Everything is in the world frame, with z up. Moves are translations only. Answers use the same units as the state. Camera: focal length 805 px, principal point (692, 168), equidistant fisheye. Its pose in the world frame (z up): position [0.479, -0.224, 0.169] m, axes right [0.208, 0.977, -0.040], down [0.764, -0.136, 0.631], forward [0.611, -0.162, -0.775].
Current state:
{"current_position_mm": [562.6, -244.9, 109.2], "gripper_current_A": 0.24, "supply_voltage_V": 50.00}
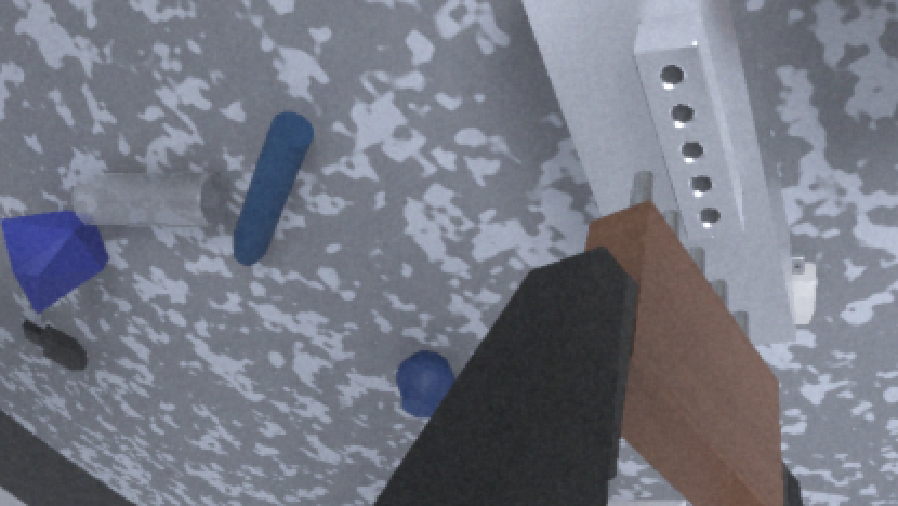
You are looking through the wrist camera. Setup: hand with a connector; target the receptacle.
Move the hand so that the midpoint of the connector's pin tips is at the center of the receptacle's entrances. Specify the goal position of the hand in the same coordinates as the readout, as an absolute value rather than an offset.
[562.8, -246.6, 83.6]
